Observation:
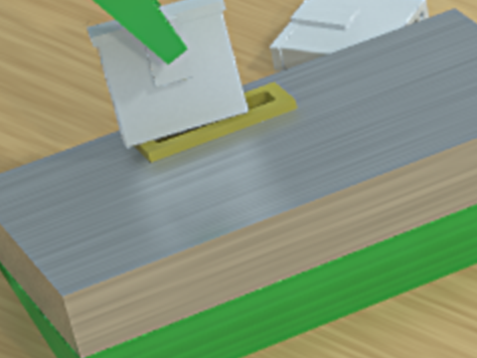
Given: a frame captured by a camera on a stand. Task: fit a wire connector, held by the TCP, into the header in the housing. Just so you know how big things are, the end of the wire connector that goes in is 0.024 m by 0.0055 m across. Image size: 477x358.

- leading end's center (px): [185, 125]
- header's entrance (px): [212, 116]
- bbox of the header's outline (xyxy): [146, 90, 277, 143]
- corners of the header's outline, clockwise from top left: [146, 134], [266, 90], [277, 99], [157, 143]
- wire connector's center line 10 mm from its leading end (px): [172, 78]
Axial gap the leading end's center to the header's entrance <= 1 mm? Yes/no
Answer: yes
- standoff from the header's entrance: 0.1 mm
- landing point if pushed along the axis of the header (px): [185, 126]
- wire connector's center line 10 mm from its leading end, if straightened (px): [172, 78]
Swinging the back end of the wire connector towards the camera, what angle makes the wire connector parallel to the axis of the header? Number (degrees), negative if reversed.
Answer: 0
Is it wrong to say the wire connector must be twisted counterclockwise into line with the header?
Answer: No
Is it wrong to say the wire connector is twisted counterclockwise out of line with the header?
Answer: Yes
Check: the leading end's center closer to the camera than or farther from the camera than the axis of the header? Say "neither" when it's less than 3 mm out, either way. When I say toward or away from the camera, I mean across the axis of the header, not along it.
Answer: neither
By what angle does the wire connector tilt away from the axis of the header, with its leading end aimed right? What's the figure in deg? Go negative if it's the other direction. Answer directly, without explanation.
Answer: 0
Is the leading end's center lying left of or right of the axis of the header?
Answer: left
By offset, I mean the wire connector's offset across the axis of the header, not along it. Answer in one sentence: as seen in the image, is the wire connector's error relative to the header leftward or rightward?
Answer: Its error is leftward.
